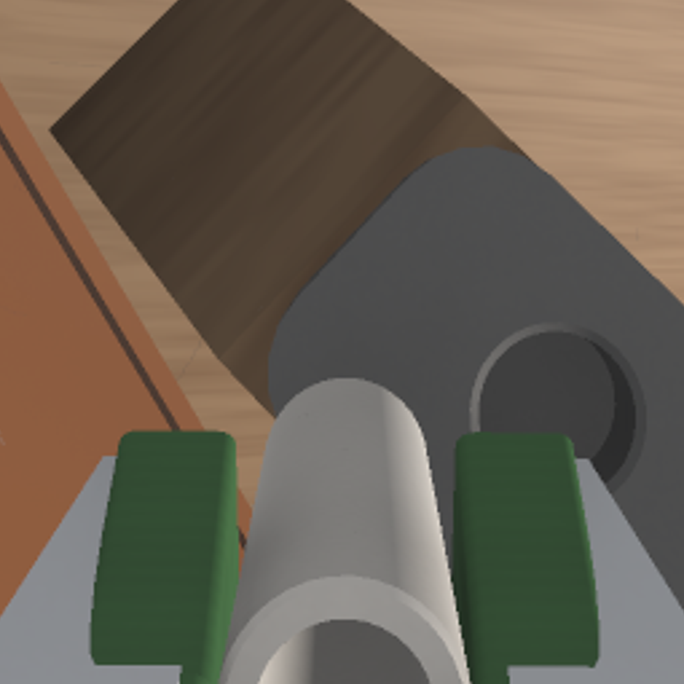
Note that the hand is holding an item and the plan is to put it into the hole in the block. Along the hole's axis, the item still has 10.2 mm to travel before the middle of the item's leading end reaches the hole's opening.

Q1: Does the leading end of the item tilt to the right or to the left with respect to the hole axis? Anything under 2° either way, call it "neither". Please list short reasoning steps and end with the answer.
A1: Leading end at (345, 463)
50 mm back along its center line: (344, 665)
If it were straight, that would be at (347, 587)
The difference has a component of 2.9 px to the left
At about 15.64 px/mm, that's 2.9 / 15.64 = 0.2 mm
Its rear end leans asin(0.2 / 50) = 0° that way
So: neither
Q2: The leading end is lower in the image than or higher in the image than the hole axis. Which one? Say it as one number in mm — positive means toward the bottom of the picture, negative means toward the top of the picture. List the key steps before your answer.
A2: Leading end at (345, 463), hole at (558, 415)
Gap along the axis ≈ 10.2 mm
Pushed straight in, it lands at (345, 447)
Its miss has a component of 31.6 px toward the bottom of the picture
Scale that way ≈ 10.75 px/mm
Offset = 31.6 / 10.75 = 2.9 mm
So: 2.9
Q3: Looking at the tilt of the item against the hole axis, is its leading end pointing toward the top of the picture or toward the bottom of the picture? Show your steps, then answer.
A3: Leading end at (345, 463)
50 mm back along its center line: (344, 665)
If it were straight, that would be at (347, 587)
The difference has a component of 79.3 px toward the bottom of the picture
At about 17.31 px/mm, that's 79.3 / 17.31 = 4.6 mm
Its rear end leans asin(4.6 / 50) = 5° that way, so its leading end points toward the top of the picture
So: up
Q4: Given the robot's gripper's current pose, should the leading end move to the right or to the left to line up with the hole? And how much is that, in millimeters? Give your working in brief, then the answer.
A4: Leading end at (345, 463), hole at (558, 415)
Gap along the axis ≈ 10.2 mm
Pushed straight in, it lands at (345, 447)
Its miss has a component of 213.4 px to the left
Scale that way ≈ 9.99 px/mm
Offset = 213.4 / 9.99 = 21.4 mm
So: 21.4 mm right
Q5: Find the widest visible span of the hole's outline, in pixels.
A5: 170
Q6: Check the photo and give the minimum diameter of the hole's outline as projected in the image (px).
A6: 156
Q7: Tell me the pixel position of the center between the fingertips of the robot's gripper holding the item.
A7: (345, 534)
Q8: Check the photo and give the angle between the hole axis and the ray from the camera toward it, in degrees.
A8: 10
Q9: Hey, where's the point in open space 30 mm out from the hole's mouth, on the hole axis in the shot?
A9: (604, 463)
